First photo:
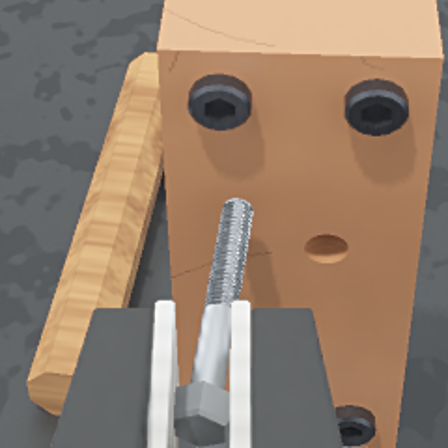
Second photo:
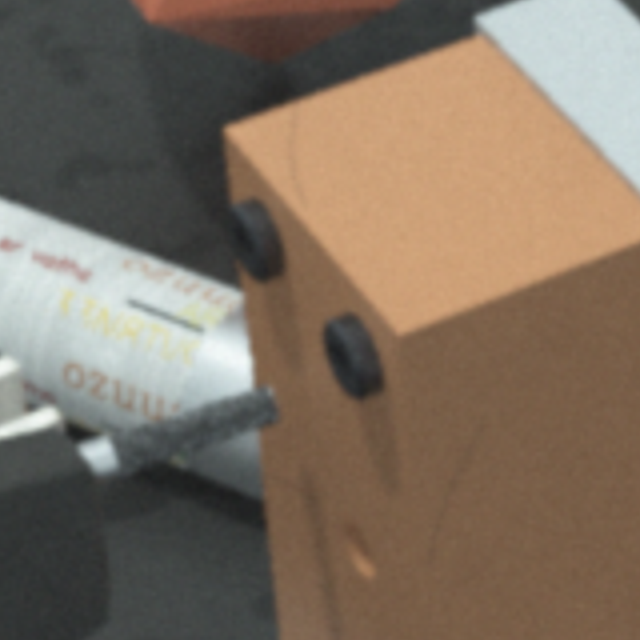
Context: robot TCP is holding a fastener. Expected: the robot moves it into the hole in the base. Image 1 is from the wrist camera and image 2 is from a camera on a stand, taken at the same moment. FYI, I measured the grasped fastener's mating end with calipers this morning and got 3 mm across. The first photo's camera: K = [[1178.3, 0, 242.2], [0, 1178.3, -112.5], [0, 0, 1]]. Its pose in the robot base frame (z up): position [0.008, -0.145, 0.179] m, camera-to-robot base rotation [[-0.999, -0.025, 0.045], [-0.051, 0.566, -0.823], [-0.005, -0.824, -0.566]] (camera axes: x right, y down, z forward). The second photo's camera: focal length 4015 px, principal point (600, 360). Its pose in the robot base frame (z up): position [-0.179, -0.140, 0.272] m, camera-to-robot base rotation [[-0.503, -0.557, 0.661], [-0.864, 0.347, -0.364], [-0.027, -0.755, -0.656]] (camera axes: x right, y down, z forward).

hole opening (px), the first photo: (326, 249)
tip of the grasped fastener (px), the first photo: (238, 208)
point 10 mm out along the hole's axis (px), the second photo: (227, 602)
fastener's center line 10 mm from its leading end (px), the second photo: (135, 448)
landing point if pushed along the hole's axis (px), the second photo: (292, 395)
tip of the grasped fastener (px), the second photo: (272, 403)
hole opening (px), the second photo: (358, 548)
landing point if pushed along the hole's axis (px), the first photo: (239, 195)
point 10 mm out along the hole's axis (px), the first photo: (327, 337)
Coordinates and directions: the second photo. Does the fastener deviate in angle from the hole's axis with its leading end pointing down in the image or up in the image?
down
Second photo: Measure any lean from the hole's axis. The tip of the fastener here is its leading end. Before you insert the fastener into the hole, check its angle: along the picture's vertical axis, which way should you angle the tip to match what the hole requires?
Up
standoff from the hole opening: 2 mm
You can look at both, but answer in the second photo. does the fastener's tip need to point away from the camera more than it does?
yes
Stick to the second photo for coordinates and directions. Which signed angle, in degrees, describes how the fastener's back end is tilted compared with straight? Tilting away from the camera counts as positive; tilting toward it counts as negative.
+4°
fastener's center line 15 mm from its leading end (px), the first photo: (214, 347)
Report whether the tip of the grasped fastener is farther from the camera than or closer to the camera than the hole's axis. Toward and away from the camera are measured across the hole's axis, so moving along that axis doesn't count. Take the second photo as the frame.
farther
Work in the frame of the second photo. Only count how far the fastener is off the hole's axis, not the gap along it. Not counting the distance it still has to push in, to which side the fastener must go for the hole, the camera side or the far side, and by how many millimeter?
To the camera side, 1 mm.
